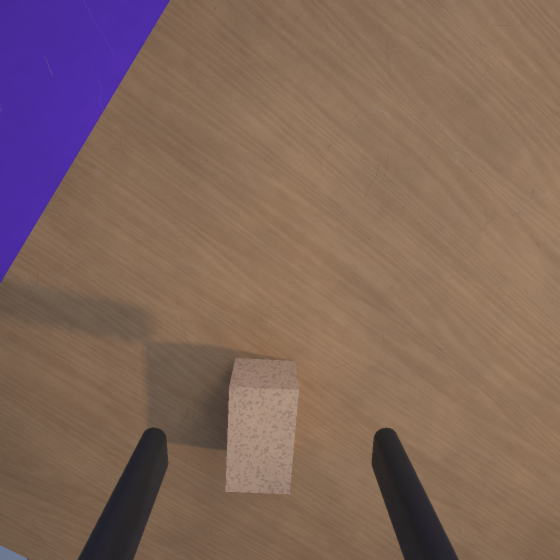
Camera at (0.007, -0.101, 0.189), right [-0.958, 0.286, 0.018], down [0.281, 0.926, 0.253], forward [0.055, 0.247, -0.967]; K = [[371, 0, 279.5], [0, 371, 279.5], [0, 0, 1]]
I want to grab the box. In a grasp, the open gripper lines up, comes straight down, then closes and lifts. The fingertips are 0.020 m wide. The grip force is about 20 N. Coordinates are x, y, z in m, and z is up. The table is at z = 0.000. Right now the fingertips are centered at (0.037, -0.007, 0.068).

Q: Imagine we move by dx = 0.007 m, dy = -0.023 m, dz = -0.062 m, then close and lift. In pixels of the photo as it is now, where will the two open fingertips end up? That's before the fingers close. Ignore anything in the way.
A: (172, 335) and (320, 336)

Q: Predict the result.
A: The fingers miss it, and close on air.

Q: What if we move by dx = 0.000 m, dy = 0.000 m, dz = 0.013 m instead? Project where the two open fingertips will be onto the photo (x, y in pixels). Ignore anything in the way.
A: (157, 475) and (381, 474)
